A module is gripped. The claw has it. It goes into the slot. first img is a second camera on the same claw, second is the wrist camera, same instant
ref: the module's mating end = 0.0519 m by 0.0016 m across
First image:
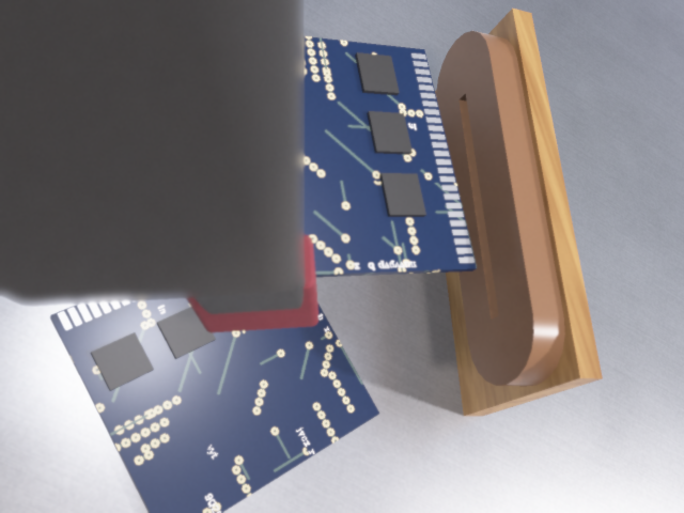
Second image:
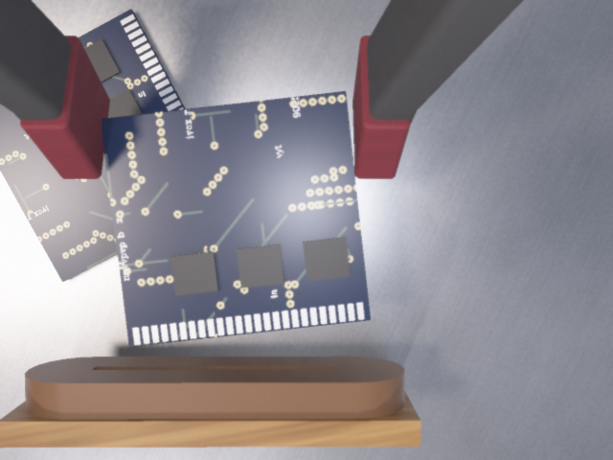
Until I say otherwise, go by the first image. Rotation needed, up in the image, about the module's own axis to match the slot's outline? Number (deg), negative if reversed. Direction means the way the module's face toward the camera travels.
0

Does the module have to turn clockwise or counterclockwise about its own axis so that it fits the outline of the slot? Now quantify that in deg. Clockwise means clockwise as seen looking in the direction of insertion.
0°

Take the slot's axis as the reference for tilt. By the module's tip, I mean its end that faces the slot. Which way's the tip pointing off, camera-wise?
Away from the camera.

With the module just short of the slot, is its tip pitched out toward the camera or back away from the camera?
Back away from the camera
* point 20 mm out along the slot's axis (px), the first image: [396, 189]
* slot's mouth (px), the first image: [477, 200]
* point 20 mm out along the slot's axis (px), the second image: [214, 277]
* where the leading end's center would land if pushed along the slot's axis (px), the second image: [250, 372]
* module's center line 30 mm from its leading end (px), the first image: [319, 150]
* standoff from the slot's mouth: 8.4 mm
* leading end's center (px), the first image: [448, 155]
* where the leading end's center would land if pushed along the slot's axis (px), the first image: [481, 160]

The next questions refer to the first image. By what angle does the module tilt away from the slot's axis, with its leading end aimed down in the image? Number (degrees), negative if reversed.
-6

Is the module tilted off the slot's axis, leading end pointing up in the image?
yes
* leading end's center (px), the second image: [250, 333]
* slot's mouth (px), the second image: [215, 367]

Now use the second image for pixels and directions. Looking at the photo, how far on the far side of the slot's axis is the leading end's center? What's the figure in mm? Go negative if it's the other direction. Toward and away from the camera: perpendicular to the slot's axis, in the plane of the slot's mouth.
-4.3

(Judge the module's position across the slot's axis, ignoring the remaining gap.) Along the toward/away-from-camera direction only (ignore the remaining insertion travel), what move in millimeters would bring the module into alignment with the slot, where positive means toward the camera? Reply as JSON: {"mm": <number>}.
{"mm": -4.3}
